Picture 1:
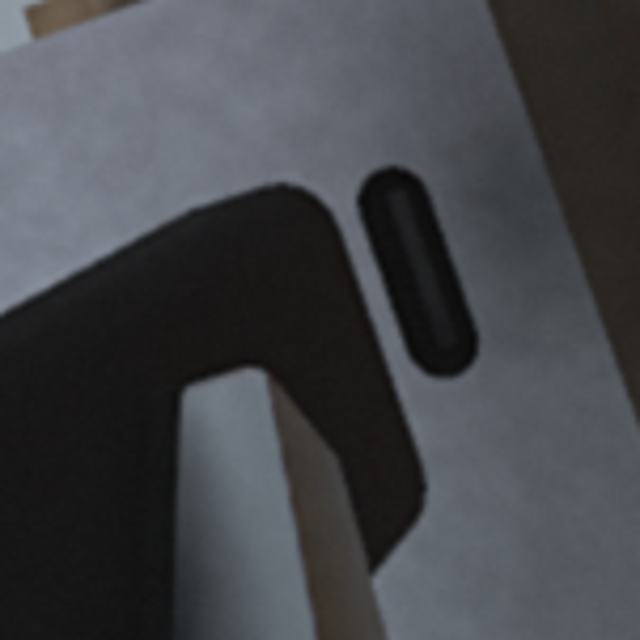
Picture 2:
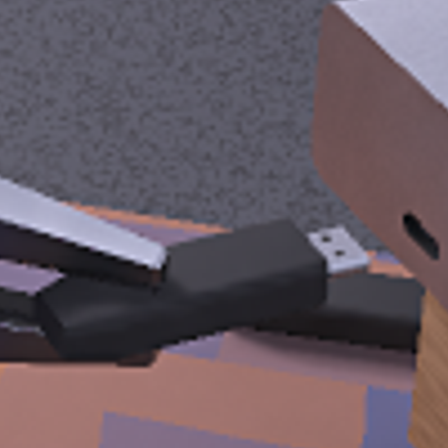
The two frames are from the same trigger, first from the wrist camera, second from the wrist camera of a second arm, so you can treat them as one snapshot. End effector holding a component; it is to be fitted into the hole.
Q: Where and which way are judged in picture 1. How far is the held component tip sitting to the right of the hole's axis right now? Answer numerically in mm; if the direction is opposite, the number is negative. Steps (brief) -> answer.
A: Tip at (343, 328), hole at (417, 272)
Gap along the axis ≈ 9.6 mm
Pushed straight in, it lands at (402, 277)
Its miss has a component of 14.8 px to the left
Scale that way ≈ 23.66 px/mm
Offset = 14.8 / 23.66 = 0.6 mm
Answer: -0.6
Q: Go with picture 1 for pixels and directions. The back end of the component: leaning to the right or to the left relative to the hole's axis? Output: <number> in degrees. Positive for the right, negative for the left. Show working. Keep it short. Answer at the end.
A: Tip at (343, 328)
30 mm back along its center line: (59, 562)
If it were straight, that would be at (62, 569)
The difference has a component of 2.3 px to the left
At about 34.33 px/mm, that's 2.3 / 34.33 = 0.1 mm
Its back end leans asin(0.1 / 30) = 0° that way
Answer: 0
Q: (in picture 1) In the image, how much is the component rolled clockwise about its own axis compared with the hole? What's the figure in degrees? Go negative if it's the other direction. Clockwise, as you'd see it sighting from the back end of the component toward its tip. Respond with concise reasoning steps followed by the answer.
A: Across its tip, its midline runs from (307, 224) to (379, 433)
Matched to the hole, that would run from (307, 224) to (379, 433)
So it's rolled about 0°
Answer: 0
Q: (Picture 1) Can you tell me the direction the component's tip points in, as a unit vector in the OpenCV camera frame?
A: [0.31, 0.03, 0.95]
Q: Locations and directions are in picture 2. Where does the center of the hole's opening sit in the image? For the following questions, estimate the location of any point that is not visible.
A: (421, 236)
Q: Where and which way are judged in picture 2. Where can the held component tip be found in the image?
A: (355, 248)
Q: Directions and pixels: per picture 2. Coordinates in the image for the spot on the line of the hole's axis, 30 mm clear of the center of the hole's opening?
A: (208, 289)
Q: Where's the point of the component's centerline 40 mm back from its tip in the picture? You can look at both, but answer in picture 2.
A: (64, 321)
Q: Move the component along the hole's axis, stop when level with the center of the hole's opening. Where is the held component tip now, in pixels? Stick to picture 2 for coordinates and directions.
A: (421, 231)
